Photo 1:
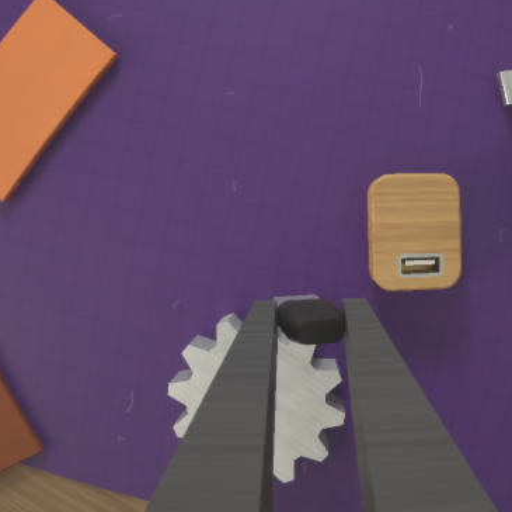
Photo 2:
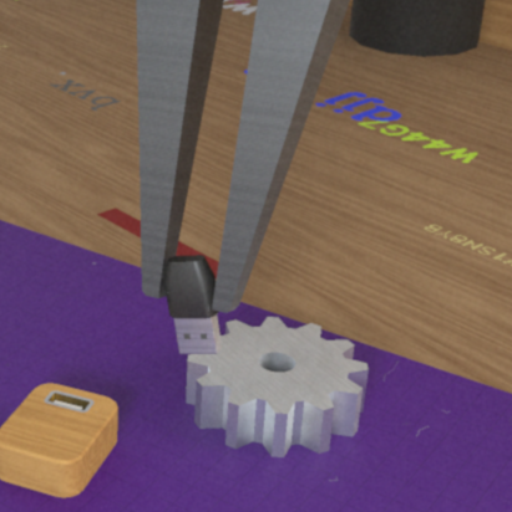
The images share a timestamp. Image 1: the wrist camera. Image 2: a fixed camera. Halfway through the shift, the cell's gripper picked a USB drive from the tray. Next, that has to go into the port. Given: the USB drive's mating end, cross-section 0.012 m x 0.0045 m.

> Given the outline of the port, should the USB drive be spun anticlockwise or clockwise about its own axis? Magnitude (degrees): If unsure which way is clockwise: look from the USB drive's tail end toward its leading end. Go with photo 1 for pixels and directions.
0°
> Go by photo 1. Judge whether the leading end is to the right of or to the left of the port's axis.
left
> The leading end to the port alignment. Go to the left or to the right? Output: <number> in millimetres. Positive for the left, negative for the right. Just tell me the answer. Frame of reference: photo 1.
-39.8
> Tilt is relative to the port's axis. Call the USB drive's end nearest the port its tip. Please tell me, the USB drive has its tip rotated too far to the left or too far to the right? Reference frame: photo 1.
Too far to the left.
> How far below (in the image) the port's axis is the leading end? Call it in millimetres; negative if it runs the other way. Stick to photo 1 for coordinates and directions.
8.4
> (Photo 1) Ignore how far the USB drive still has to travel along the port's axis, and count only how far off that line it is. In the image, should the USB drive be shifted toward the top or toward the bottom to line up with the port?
Toward the top
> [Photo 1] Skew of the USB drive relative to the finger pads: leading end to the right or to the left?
left
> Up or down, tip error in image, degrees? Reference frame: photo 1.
Up 5°
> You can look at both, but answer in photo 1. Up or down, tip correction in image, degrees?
Down 5°
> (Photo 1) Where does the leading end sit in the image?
(294, 303)
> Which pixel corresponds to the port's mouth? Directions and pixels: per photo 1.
(420, 265)
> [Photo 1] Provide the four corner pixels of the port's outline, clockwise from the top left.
(400, 257), (439, 256), (439, 272), (401, 274)
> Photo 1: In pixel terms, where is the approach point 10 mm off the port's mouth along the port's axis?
(426, 267)
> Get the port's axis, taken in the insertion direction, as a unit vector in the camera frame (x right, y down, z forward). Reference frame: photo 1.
[-0.07, 0.00, 1.00]
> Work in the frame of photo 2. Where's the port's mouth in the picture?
(69, 401)
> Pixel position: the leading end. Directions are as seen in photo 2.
(200, 351)
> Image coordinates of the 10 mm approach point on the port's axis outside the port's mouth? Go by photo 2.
(68, 374)
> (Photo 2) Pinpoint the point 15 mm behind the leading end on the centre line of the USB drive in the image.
(193, 304)
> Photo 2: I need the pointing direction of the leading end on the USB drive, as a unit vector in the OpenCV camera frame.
[0.18, 0.94, 0.30]
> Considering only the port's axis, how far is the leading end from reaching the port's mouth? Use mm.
24.7 mm
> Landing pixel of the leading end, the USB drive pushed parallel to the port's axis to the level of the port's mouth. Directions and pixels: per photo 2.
(197, 419)
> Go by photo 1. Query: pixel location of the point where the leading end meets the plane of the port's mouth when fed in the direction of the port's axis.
(296, 292)
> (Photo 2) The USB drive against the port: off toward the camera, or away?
toward the camera
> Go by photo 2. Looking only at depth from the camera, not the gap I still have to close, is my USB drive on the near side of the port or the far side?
It's on the near side.
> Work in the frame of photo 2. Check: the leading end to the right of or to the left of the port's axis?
right
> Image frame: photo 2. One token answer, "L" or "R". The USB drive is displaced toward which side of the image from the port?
R
